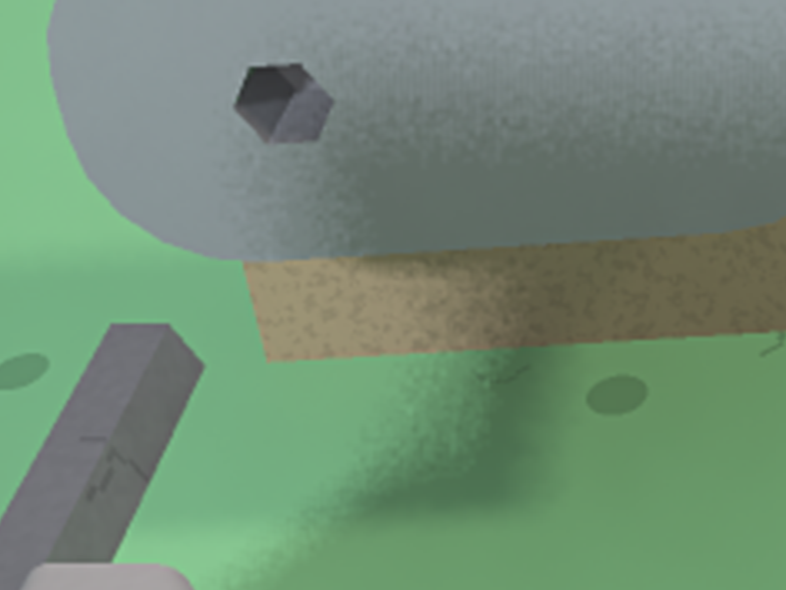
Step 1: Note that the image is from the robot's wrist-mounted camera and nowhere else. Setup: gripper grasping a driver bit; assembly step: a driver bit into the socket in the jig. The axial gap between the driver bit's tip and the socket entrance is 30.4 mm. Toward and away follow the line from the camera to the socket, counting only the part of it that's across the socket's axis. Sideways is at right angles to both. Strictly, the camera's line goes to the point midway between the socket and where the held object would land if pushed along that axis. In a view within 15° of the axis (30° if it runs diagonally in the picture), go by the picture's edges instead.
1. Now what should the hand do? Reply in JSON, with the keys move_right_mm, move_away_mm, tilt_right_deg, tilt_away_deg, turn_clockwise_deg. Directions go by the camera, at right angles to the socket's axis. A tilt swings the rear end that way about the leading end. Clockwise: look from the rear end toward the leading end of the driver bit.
{"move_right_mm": 0.0, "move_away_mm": 0.2, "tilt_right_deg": 0, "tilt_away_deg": 0, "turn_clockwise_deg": -4}
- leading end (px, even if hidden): (150, 361)
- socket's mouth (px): (283, 104)
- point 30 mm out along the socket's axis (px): (151, 359)
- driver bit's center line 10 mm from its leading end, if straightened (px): (90, 476)
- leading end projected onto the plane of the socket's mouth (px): (284, 102)
